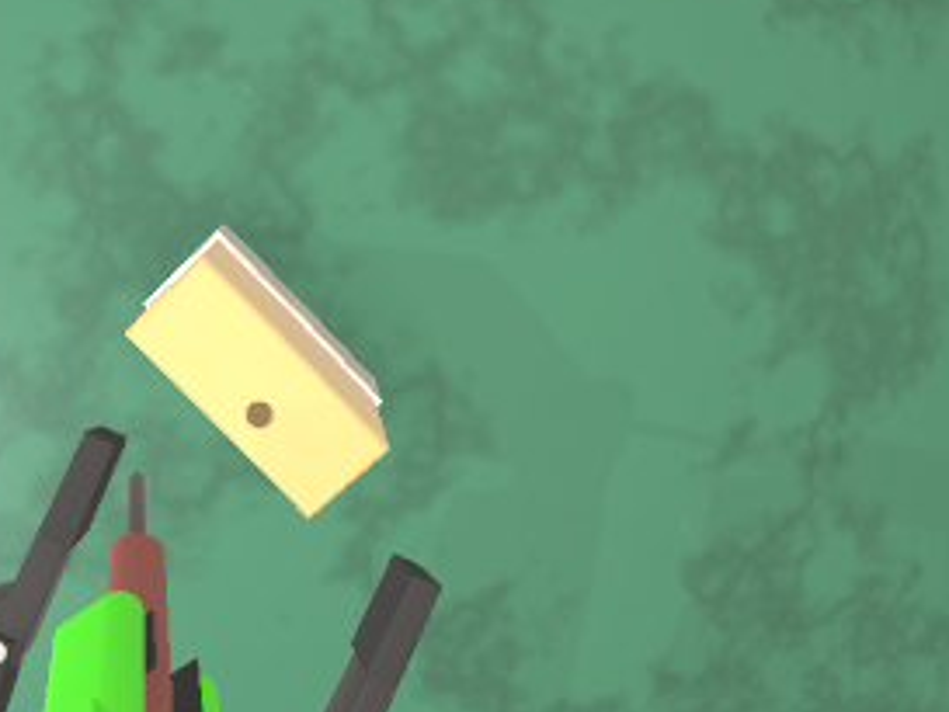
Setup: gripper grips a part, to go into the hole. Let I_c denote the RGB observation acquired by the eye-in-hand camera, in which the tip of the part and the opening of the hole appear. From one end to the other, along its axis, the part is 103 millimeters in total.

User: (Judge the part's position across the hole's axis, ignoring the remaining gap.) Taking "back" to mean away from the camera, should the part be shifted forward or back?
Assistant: forward

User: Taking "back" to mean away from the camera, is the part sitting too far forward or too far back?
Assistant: too far back

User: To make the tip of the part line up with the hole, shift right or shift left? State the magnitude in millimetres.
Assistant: Right, 23.9 mm

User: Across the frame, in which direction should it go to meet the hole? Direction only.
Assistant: right

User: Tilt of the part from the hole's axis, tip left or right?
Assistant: Left

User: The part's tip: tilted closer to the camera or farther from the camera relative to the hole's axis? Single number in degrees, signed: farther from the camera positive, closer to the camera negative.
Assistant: -1.3
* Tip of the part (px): (137, 471)
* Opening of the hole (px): (259, 415)
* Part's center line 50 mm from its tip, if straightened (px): (93, 564)
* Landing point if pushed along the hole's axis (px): (160, 423)
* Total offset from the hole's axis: 25.9 mm
